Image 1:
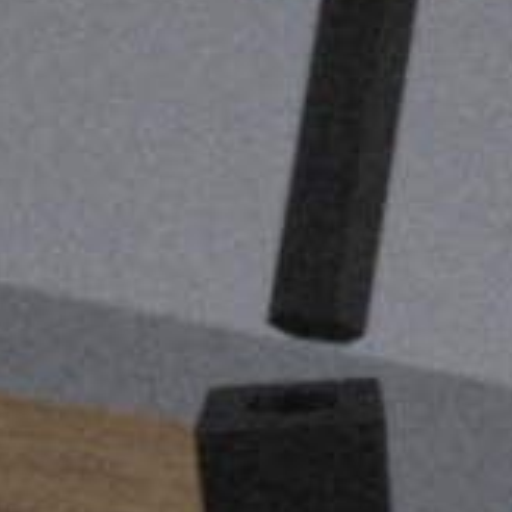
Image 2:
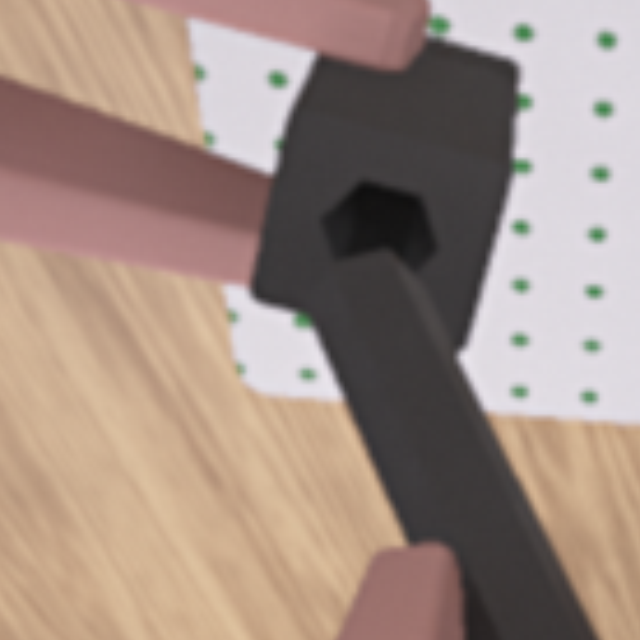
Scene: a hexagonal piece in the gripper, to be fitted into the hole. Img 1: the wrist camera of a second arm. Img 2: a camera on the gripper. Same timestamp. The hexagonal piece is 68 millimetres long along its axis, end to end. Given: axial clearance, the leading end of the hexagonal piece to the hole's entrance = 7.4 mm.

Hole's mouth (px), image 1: (291, 402)
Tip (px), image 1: (315, 330)
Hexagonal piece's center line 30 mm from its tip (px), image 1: (359, 56)
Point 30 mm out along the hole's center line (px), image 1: (266, 98)
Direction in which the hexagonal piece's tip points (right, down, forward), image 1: [-0.14, 0.98, -0.13]
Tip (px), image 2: (363, 296)
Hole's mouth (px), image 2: (380, 235)
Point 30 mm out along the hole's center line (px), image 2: (345, 370)
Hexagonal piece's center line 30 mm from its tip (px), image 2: (478, 542)
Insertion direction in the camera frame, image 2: [-0.10, -0.44, 0.89]
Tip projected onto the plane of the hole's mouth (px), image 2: (370, 265)
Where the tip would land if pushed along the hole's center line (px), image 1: (320, 401)
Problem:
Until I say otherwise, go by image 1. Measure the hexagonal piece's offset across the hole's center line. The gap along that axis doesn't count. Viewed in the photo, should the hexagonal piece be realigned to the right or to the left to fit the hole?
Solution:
Left
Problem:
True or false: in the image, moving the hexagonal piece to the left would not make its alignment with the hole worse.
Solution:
True
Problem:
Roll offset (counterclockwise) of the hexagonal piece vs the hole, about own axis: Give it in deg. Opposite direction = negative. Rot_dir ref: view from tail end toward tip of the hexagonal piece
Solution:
20
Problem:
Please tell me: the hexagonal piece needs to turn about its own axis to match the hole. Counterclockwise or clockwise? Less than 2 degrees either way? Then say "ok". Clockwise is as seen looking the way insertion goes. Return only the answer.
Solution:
Clockwise
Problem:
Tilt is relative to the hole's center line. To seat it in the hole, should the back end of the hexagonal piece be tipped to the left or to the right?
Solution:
left
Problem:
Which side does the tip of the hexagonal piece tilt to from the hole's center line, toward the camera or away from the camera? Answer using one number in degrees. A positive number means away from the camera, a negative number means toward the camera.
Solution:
-26
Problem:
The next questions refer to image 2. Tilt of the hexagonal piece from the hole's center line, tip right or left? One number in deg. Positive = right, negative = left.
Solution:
-26
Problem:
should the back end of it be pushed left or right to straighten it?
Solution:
left
